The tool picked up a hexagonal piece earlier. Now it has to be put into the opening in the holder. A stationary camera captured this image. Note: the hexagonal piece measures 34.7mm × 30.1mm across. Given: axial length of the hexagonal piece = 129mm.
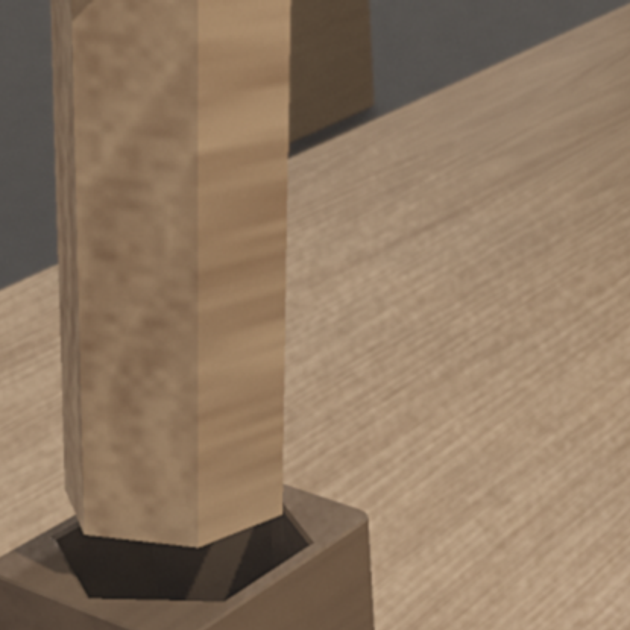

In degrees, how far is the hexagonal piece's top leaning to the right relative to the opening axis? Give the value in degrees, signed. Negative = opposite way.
5

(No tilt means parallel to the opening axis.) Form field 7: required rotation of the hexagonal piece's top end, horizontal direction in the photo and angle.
Left, 5°

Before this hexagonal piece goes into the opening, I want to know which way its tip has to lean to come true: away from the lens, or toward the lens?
Away from the lens

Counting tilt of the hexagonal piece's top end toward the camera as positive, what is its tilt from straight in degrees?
-5°

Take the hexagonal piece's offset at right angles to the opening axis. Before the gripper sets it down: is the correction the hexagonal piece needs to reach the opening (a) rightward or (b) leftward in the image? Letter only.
a

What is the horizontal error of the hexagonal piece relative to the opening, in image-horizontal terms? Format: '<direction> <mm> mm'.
left 0.8 mm

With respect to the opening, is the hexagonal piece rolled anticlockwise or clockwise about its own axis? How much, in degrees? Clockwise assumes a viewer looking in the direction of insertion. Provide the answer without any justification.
clockwise, 5°

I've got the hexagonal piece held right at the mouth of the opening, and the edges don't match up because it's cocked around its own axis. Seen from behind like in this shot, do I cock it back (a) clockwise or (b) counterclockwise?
b

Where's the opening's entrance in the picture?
(182, 539)

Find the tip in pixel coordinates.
(173, 501)

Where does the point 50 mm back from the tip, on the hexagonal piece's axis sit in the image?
(171, 192)

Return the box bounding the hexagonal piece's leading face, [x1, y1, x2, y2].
[67, 461, 278, 545]

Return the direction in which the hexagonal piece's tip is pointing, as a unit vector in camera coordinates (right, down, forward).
[-0.09, 0.93, 0.36]

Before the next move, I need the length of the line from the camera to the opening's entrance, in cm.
32.3 cm

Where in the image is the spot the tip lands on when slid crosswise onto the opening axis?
(178, 501)

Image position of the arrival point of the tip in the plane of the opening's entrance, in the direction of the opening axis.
(177, 539)
